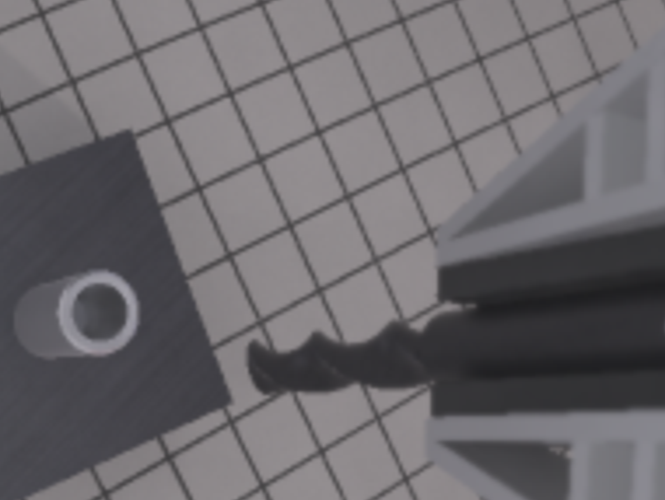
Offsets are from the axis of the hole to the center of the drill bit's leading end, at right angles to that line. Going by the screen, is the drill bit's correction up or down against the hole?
The correction is up on the screen.
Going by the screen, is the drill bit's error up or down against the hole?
The error is down on the screen.
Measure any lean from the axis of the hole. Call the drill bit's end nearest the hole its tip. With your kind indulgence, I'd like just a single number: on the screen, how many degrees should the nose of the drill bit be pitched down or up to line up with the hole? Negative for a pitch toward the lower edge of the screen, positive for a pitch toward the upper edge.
+2°
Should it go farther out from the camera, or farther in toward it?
Farther in toward the camera, 12.4 mm.
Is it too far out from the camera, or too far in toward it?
Too far out from the camera, 12.4 mm.
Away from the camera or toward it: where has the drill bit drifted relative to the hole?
Away from it
